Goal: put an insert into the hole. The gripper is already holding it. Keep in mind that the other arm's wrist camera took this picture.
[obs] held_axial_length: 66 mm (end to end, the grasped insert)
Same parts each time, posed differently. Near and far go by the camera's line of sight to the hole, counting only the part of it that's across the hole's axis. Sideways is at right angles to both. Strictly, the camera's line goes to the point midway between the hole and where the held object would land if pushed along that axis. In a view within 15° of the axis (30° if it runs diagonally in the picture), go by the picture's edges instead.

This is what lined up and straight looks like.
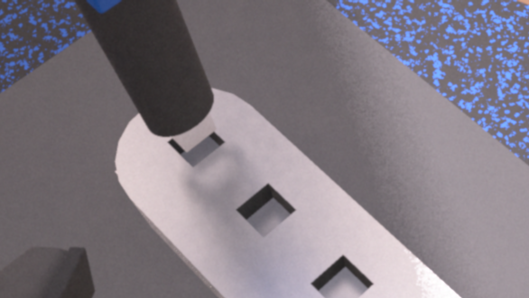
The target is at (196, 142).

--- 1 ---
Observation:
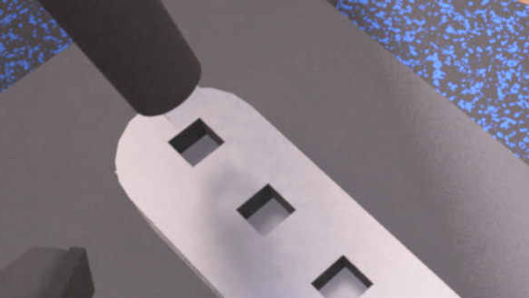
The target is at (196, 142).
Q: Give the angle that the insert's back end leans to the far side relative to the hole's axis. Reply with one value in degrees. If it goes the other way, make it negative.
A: -2
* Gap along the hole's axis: 15.4 mm

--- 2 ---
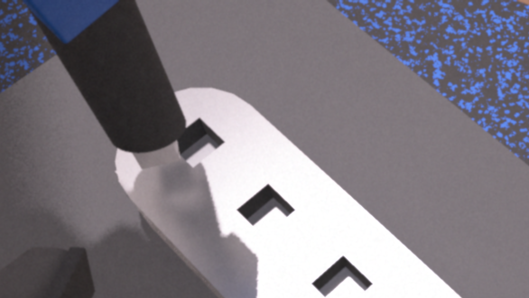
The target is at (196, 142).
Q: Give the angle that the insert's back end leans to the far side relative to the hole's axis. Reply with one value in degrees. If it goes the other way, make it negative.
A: 0
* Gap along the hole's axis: 5.5 mm

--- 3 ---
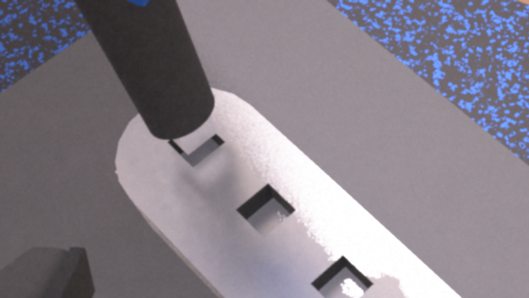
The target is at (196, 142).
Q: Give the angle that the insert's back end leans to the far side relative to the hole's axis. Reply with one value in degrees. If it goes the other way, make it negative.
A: 0
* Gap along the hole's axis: 3.0 mm

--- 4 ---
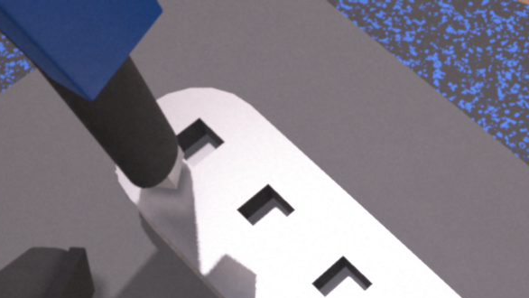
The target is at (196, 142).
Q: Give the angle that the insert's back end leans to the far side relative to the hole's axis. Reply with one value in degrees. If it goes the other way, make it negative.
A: -4
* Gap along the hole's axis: 1.9 mm

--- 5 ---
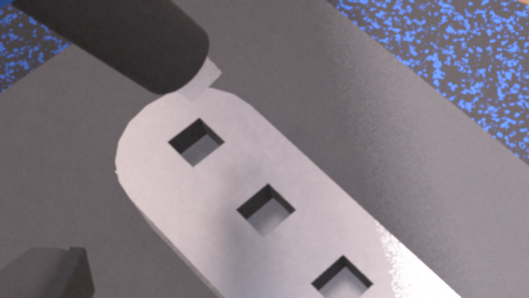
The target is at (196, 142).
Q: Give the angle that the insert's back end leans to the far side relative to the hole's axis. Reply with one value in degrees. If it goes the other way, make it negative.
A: -8
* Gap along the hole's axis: 19.3 mm

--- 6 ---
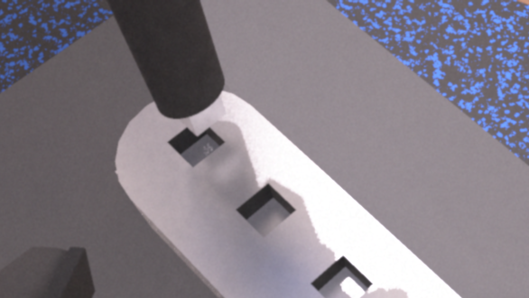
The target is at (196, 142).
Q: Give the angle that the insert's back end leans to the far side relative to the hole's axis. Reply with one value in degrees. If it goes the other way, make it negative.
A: 2
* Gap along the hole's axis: 6.5 mm

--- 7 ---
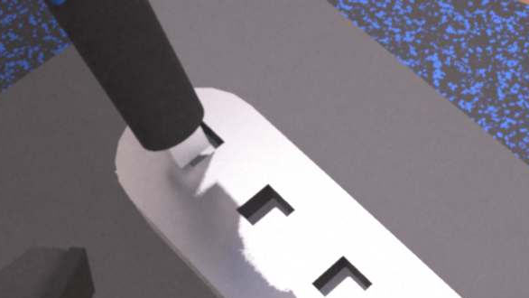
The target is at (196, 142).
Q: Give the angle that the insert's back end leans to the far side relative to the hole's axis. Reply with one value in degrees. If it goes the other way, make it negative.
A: 8
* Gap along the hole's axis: 0.7 mm
